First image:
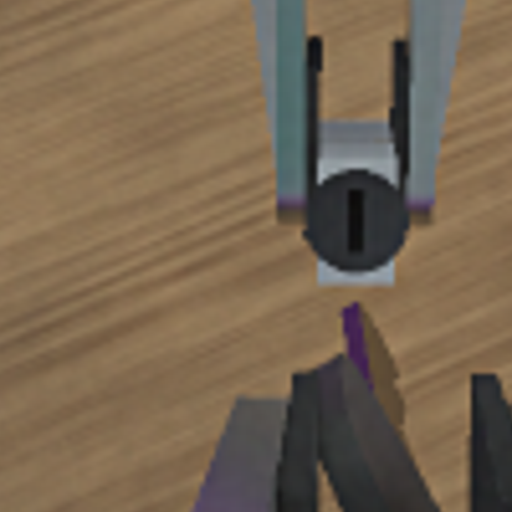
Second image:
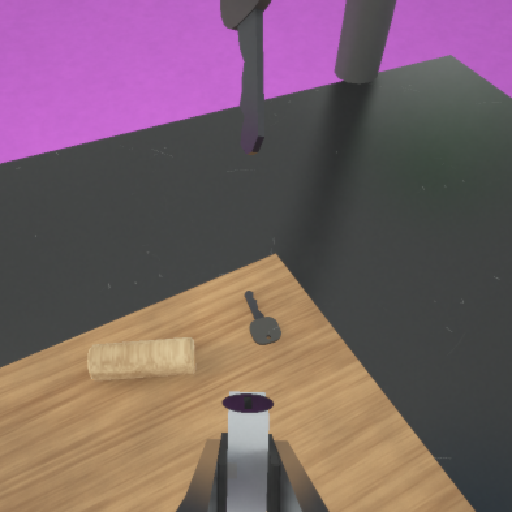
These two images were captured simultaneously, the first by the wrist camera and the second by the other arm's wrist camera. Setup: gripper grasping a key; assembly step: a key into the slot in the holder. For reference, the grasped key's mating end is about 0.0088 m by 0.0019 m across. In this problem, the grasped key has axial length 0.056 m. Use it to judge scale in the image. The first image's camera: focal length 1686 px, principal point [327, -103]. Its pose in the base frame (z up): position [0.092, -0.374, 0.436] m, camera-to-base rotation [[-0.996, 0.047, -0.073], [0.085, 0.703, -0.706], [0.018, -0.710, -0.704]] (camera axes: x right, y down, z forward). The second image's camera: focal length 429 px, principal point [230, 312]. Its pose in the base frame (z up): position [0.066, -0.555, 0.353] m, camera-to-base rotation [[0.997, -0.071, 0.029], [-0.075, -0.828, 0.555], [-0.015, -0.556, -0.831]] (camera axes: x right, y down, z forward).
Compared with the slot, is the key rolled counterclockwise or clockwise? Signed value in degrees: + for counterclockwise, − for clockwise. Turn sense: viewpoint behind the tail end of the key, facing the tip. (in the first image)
30

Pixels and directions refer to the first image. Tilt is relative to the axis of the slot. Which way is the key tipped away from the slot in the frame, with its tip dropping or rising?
rising

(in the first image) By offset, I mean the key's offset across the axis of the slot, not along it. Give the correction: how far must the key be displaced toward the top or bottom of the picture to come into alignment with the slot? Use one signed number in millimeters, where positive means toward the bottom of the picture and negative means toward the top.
+3 mm

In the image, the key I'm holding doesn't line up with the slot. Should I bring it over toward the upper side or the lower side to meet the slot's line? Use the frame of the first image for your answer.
lower

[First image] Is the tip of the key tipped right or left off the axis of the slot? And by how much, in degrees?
left, 2°

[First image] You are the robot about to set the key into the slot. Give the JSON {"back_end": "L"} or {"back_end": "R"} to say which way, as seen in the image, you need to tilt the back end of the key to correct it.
{"back_end": "L"}
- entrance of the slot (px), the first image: [356, 221]
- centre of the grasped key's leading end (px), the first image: [369, 333]
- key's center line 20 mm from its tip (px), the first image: [382, 407]
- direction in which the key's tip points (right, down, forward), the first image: [-0.03, -0.07, 1.00]
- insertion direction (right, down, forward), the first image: [0.00, -0.02, 1.00]
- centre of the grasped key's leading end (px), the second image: [252, 153]
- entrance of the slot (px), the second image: [247, 402]
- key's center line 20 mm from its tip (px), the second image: [250, 69]
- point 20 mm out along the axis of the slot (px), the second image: [249, 334]
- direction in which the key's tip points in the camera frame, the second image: [0.03, 0.99, 0.12]
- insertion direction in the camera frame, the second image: [-0.01, 0.99, 0.17]
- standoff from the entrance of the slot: 67 mm
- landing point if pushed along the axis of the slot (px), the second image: [246, 407]
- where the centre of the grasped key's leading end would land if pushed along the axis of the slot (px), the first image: [359, 199]
